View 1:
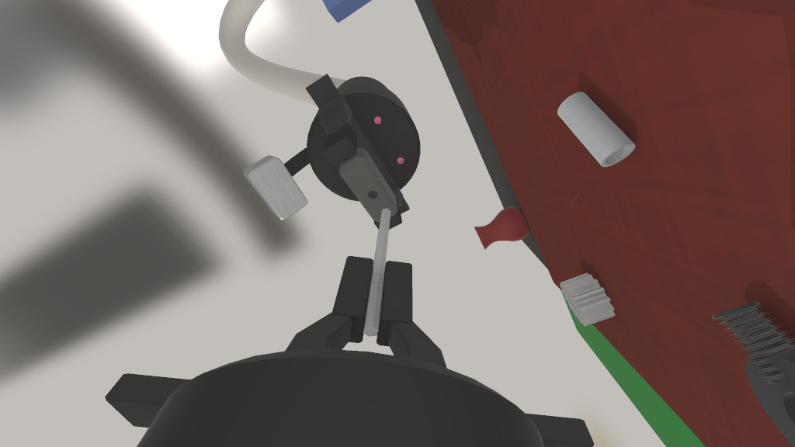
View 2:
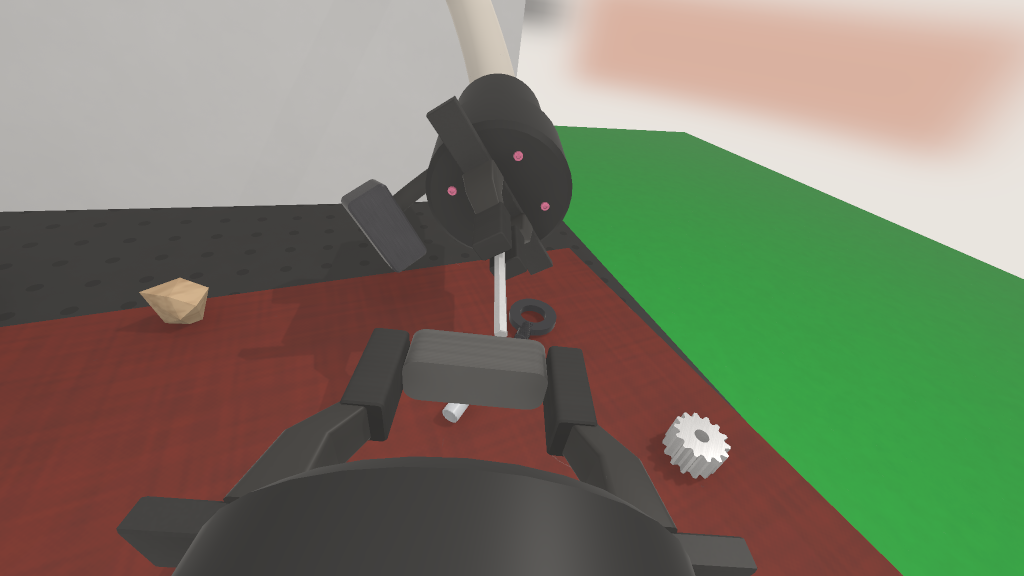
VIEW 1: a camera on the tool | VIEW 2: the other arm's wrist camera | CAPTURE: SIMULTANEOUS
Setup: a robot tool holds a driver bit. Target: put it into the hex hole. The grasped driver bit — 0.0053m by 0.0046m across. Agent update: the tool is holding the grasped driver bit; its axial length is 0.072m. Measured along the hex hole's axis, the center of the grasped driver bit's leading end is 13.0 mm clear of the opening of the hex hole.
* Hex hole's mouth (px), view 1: [372, 195]
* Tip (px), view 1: [386, 211]
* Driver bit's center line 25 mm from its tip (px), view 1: [382, 241]
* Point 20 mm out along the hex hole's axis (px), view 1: [374, 214]
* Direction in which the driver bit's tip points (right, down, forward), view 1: [0.04, -0.58, 0.81]
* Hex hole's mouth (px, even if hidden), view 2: [483, 350]
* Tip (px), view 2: [500, 335]
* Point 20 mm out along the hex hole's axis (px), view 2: [487, 312]
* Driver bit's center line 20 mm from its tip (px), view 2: [500, 297]
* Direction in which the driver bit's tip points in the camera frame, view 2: [0.03, 0.68, -0.73]
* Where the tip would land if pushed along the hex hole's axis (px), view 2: [499, 361]
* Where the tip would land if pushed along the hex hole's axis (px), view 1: [384, 199]

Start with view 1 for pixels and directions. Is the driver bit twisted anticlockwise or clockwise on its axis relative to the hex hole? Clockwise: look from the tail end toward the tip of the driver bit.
Clockwise

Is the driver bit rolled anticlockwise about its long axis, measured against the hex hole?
No

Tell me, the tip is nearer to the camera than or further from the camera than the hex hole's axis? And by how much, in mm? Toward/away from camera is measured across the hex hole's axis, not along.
Further, 3.6 mm

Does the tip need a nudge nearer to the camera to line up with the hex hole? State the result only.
Yes

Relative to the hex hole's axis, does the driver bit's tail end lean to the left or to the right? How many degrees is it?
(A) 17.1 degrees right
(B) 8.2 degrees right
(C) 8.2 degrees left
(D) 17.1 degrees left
C

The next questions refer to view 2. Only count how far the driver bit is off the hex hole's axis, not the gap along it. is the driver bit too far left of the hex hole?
no
